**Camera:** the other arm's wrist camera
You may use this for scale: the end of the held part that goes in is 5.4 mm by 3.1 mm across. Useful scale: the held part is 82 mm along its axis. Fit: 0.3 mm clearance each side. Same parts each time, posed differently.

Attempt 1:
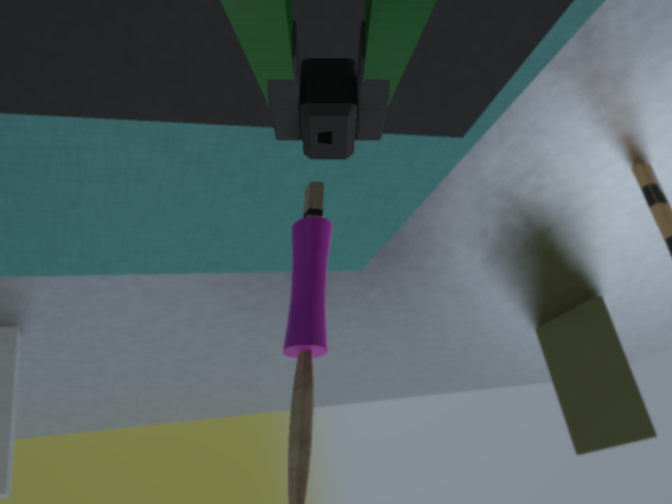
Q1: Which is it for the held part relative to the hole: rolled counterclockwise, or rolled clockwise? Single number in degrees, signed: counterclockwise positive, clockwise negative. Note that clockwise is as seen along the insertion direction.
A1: -20
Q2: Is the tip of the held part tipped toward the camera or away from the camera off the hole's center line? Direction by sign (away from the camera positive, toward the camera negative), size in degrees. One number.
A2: 0
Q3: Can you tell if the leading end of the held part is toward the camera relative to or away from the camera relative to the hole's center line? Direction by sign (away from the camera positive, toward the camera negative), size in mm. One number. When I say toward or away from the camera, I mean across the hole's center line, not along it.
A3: -8.1
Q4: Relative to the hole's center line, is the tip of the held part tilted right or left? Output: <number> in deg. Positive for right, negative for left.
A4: +2
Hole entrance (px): [324, 138]

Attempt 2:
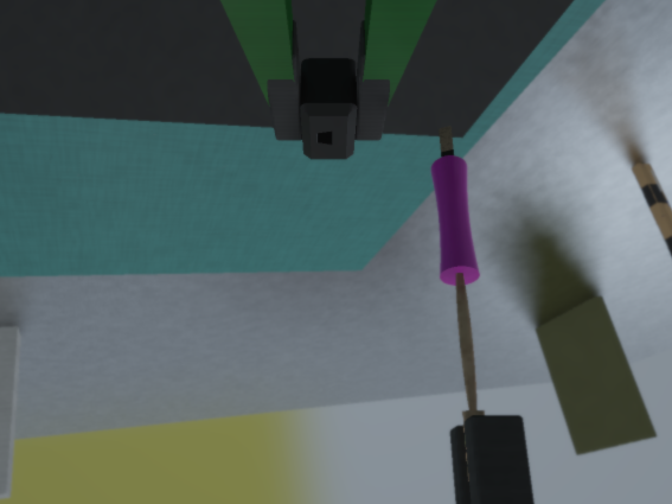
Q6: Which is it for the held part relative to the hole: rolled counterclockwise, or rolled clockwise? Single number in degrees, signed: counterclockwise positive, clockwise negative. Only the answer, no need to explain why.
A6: +13
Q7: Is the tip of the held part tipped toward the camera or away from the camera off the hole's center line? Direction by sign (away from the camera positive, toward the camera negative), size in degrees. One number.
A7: 0
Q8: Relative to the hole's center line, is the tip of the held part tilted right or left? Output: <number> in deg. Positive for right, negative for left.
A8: 0
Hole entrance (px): [324, 138]

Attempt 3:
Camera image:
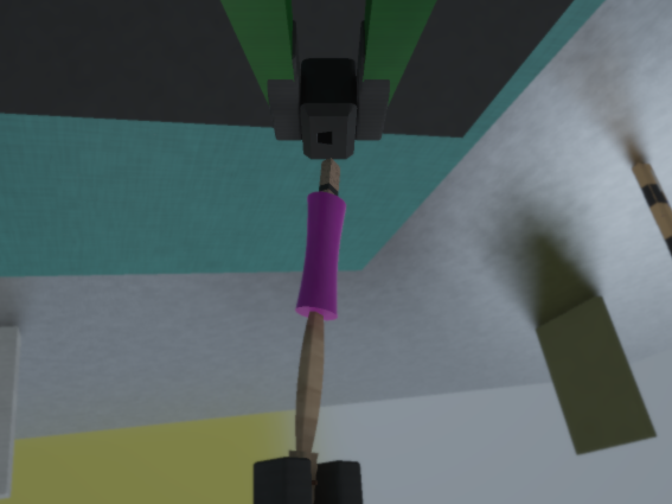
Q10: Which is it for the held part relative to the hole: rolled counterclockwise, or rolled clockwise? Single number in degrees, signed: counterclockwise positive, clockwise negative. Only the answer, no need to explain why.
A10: +26
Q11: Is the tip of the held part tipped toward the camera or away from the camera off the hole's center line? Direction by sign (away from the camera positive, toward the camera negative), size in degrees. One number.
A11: -3
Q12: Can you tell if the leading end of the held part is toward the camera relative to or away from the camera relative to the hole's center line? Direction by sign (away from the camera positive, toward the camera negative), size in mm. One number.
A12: 0.0
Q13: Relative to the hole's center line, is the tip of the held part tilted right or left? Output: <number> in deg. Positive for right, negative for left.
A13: +5
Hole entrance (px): [324, 138]

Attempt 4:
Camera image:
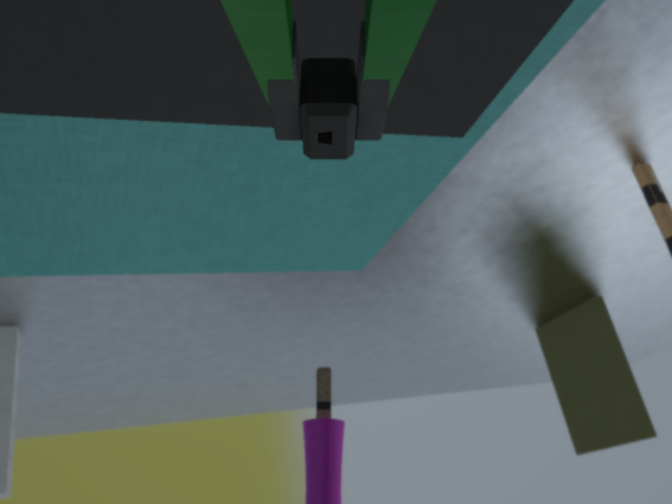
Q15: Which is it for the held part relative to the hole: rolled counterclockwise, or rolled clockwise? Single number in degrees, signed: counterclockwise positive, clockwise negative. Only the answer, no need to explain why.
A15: 0
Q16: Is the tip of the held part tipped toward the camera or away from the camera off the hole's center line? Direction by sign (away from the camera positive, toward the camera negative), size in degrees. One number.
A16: 0
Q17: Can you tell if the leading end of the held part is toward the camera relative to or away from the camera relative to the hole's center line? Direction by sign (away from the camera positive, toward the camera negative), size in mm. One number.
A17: 0.0
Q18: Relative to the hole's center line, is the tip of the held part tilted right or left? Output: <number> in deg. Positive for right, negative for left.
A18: 0
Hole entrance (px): [324, 138]

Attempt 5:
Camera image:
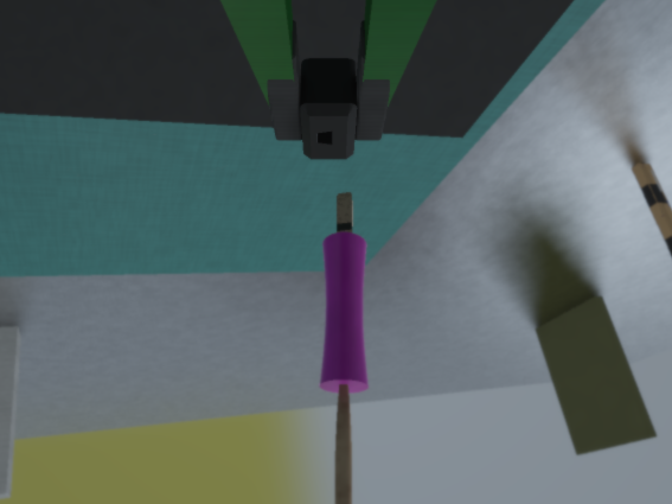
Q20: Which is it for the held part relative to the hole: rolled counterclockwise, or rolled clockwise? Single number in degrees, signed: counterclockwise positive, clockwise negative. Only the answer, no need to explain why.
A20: +4
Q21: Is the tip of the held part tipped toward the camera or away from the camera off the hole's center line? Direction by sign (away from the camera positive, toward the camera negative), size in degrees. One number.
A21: 0
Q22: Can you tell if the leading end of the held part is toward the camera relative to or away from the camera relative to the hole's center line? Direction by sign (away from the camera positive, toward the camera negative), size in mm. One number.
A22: -19.4
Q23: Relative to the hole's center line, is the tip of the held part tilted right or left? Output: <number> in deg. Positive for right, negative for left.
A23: +1
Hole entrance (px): [324, 138]
